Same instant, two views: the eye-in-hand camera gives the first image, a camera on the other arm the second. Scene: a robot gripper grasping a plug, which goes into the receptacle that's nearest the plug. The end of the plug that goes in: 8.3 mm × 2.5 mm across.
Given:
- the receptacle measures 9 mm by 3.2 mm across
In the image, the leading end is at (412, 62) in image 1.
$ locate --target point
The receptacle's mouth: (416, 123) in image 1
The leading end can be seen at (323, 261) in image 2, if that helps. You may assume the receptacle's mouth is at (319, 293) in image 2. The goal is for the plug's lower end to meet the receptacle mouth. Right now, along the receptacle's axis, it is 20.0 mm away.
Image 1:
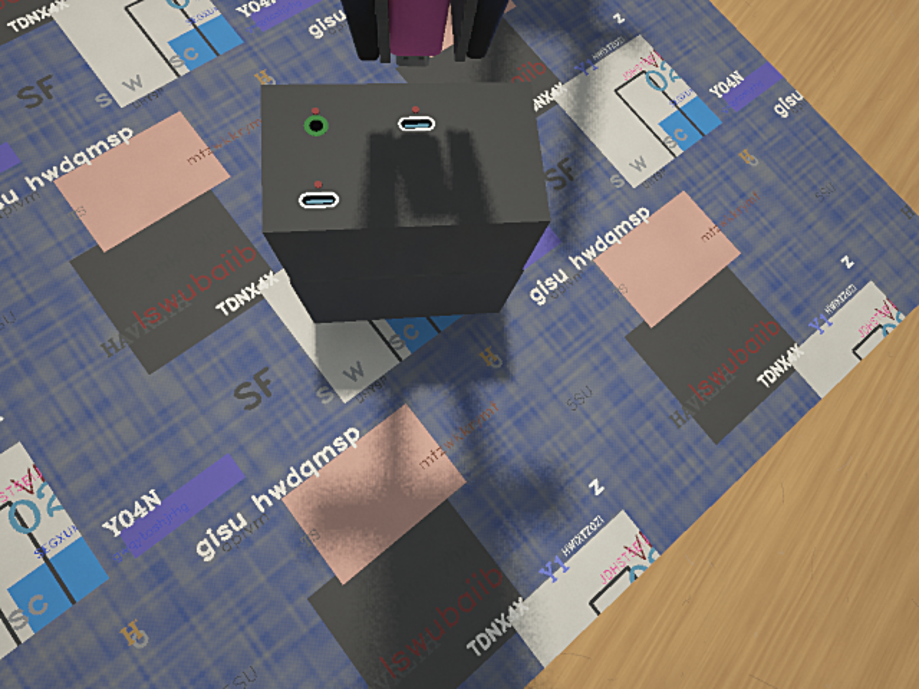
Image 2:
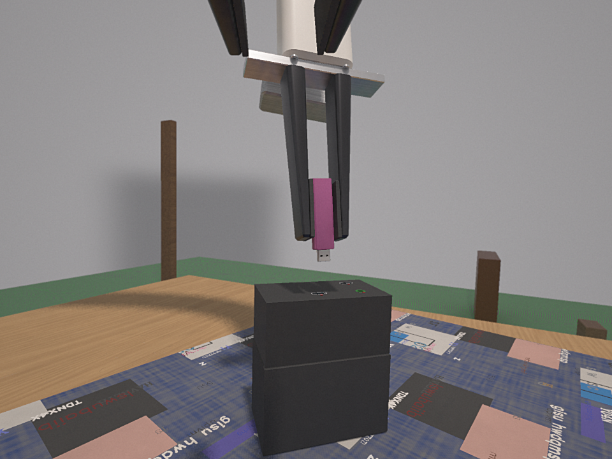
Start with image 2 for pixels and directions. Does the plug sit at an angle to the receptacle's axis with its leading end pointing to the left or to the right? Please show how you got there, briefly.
Leading end at (323, 261)
30 mm back along its center line: (321, 210)
If it were straight, that would be at (325, 210)
The difference has a component of 3.6 px to the left
At about 1.7 px/mm, that's 3.6 / 1.7 = 2.1 mm
Its rear end leans asin(2.1 / 30) = 4° that way, so its leading end points to the right
Final answer: Right
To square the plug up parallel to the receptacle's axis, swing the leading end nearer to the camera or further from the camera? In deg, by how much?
Further, 5 degrees
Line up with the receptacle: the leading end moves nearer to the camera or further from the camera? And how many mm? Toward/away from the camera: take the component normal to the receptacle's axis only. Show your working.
Image 2: leading end at (323, 261), receptacle at (319, 293)
Image 1: leading end at (412, 62), receptacle at (416, 123)
Let g be the gap along the axis, d the offset away from image 2's camera, and s the offset to the right in image 2
s ≈ 2.2 mm
In image 2 it looks 18.8 mm out along the axis: 0.97 g + 0.25 d = 18.8
In image 1 it looks 13.8 mm out along the axis: 0.58 g - 0.79 d + 0.2 s = 13.8
Solving: g = 20.0 mm, d = -2.3 mm
Final answer: Further, 2.3 mm
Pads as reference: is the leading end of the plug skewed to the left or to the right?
Right
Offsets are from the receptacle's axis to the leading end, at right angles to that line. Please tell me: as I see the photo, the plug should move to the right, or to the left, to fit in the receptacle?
To the left
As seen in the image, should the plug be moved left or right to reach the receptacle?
Left
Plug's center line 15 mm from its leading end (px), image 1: (416, 17)
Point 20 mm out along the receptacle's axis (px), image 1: (418, 72)
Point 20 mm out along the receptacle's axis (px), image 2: (320, 260)
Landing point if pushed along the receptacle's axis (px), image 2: (322, 294)
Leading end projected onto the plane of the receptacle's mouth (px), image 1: (411, 115)
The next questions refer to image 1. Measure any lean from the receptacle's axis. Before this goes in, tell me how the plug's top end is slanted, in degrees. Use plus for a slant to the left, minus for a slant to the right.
-3°
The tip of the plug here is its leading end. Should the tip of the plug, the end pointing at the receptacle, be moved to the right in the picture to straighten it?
Yes
